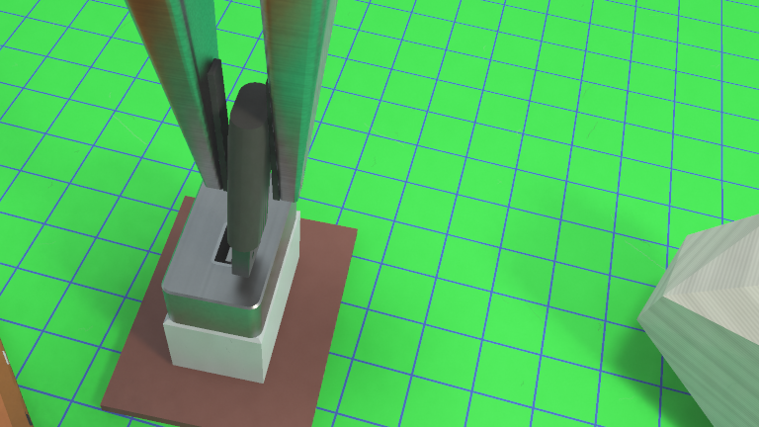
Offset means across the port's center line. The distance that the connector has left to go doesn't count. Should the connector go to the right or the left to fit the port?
It should go to the left.
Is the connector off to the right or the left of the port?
It's off to the right.
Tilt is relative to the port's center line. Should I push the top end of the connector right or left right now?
Left
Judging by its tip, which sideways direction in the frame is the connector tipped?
Left
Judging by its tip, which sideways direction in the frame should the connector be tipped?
Right
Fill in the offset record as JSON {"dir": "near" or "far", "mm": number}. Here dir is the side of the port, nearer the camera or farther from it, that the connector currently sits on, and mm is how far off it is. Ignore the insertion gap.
{"dir": "near", "mm": 7}
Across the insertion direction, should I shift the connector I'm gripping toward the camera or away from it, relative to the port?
I should shift it away from the camera.
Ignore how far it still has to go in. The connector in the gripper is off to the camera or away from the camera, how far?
To the camera, 7 mm.
